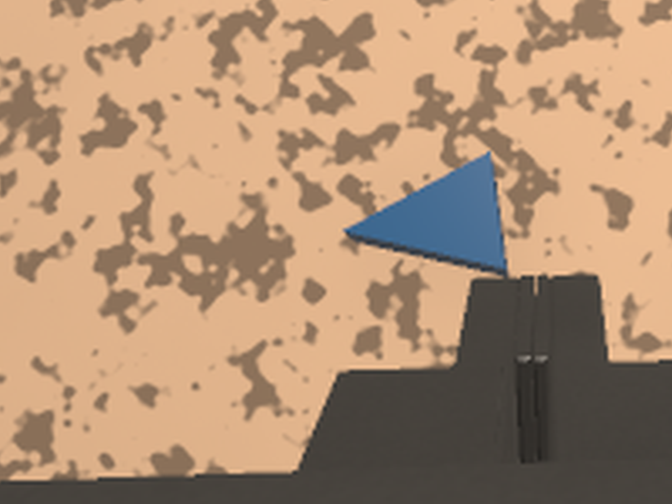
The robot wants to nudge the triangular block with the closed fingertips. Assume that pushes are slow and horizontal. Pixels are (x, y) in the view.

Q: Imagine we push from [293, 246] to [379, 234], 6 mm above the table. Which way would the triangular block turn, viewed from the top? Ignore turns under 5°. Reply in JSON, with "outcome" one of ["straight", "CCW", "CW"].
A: {"outcome": "straight"}
